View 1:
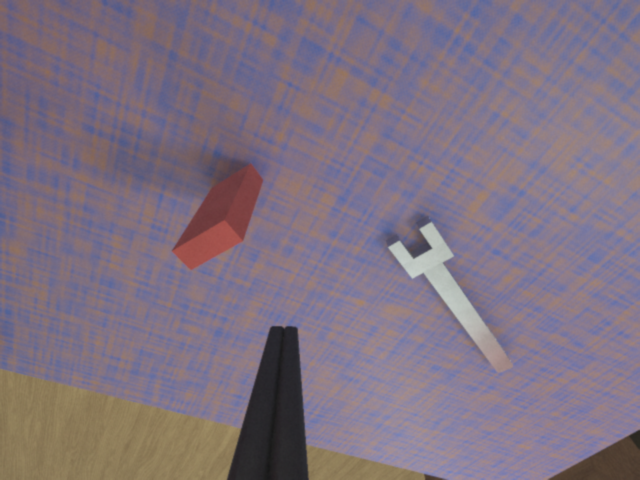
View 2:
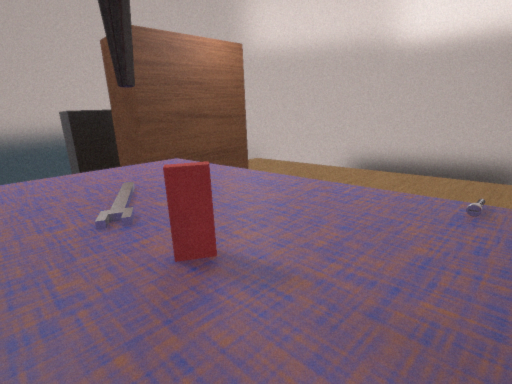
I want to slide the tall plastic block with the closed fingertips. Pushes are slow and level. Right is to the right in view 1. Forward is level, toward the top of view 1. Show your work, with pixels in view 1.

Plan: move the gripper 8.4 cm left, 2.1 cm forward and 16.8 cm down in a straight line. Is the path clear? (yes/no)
Path of the gripper's tip: (284, 333) to (192, 149)
Height above the table: 15.7 cm to -1.1 cm
After 7.8 cm, a finger hits the tall plastic block at (222, 222).
Answer: no
